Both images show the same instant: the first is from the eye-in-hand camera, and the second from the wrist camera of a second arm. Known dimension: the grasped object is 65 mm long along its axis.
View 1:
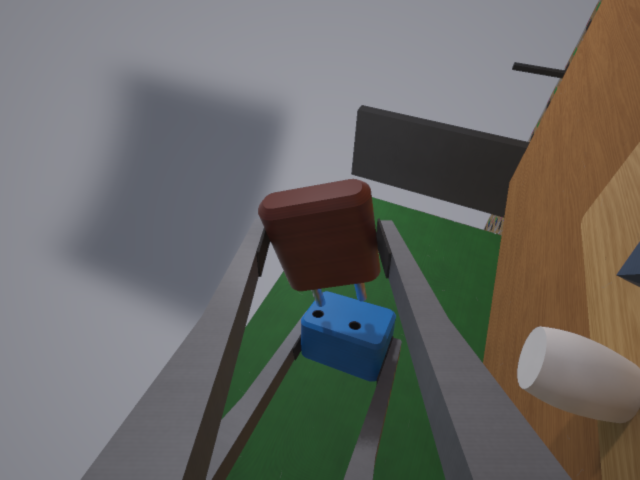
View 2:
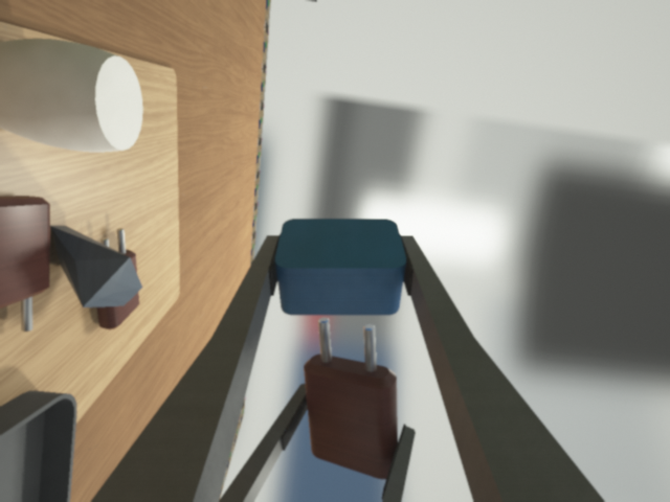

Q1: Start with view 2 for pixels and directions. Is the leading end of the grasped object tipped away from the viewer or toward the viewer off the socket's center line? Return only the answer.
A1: Away
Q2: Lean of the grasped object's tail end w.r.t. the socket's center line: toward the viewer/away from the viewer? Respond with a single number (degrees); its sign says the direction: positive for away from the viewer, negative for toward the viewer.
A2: -21
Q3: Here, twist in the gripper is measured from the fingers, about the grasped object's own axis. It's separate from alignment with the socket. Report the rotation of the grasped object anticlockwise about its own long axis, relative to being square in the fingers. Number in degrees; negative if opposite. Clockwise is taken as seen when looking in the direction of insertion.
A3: 2
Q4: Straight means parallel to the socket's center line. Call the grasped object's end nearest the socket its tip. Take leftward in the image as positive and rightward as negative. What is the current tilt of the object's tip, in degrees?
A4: 5°
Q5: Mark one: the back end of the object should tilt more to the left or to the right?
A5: left
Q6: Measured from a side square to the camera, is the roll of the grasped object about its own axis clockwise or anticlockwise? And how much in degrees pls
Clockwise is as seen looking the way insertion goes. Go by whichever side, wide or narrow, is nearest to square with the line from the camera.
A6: Anticlockwise, 25°
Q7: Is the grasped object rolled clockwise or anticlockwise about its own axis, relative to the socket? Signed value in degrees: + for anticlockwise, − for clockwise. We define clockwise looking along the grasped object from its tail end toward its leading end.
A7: 25
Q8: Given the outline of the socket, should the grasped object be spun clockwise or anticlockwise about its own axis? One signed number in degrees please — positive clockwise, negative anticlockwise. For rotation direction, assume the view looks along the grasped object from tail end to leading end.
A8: 25
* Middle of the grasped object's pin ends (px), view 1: (341, 300)
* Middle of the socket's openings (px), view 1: (336, 319)
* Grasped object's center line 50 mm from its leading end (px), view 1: (320, 224)
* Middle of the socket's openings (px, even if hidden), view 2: (352, 300)
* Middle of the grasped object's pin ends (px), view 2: (345, 322)
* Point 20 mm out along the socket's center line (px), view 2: (351, 337)
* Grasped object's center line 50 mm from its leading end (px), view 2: (351, 432)
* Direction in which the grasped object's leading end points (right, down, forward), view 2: [-0.06, -0.96, -0.26]
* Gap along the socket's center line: 12.0 mm
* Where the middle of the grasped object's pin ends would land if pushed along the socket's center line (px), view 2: (346, 300)
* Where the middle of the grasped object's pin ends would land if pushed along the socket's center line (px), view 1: (340, 320)
